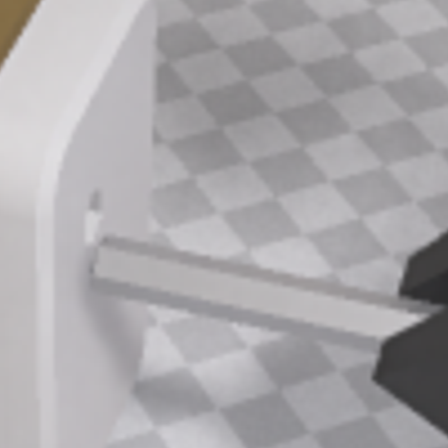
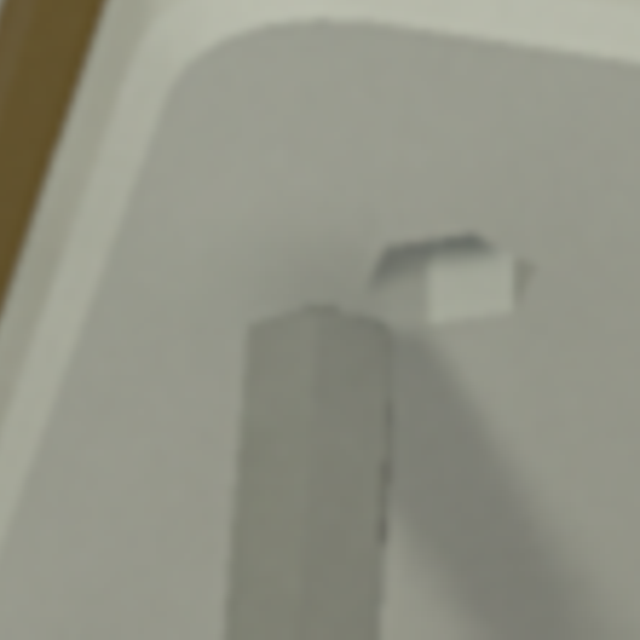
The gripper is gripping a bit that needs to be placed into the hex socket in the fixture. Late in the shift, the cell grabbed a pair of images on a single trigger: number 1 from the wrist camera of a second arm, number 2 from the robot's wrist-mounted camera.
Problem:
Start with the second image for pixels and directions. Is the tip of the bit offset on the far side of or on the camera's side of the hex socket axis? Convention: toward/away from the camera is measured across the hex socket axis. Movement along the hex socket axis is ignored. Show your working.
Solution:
The second image: tip at (321, 340), hex socket at (450, 279)
The first image: tip at (98, 262), hex socket at (92, 217)
Let g be the gap along the axis, d the offset away from the second image's camera, and s the offset to the right in the second image
s ≈ -4.5 mm
In the second image it looks 2.2 mm out along the axis: 0.86 g + 0.5 d + 0.01 s = 2.2
In the first image it looks 4.3 mm across the axis (down is positive): 0.6 d - 0.8 s = 4.3
Solving: g = 1.9 mm, d = 1.2 mm
Final answer: Far side

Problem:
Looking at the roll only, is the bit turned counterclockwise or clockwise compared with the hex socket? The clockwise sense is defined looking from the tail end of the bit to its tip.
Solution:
Counterclockwise

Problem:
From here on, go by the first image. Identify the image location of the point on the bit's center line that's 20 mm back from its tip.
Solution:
(290, 304)

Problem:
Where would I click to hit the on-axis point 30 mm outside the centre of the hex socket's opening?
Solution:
(381, 278)

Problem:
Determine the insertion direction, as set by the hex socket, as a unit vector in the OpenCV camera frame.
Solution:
[-0.95, -0.23, 0.21]

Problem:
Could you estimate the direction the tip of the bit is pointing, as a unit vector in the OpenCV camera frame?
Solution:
[-0.95, -0.23, 0.21]

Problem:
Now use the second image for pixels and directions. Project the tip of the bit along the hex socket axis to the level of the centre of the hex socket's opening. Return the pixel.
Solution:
(324, 292)

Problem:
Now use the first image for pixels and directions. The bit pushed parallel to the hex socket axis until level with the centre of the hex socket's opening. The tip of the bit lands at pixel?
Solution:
(79, 258)

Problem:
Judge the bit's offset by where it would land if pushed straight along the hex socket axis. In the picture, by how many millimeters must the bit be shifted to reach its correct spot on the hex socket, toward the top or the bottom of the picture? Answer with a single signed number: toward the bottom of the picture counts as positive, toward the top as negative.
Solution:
-4.3 mm

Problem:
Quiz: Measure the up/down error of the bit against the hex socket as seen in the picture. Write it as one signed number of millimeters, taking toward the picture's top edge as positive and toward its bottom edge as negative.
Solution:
-4.3 mm
